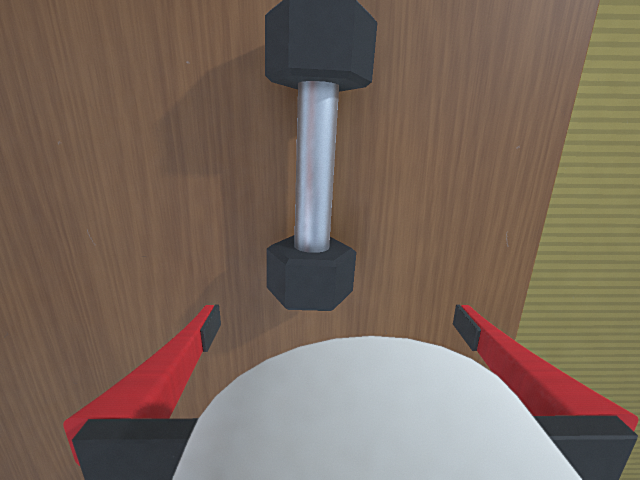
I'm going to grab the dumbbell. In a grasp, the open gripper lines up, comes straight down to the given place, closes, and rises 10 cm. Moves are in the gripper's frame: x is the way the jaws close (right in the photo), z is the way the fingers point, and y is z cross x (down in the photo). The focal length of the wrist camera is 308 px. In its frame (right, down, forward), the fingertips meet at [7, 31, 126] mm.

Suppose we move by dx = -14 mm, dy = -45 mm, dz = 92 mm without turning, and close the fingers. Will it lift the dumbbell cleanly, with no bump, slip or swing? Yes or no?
Yes

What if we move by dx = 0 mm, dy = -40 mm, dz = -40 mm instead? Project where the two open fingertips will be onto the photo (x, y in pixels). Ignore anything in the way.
[157, 261] and [546, 262]

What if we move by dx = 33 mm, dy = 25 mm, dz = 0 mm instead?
[302, 363] and [520, 362]

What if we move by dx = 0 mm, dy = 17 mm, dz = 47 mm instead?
[247, 295] and [414, 295]

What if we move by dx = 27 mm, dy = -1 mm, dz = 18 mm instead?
[290, 291] and [495, 291]
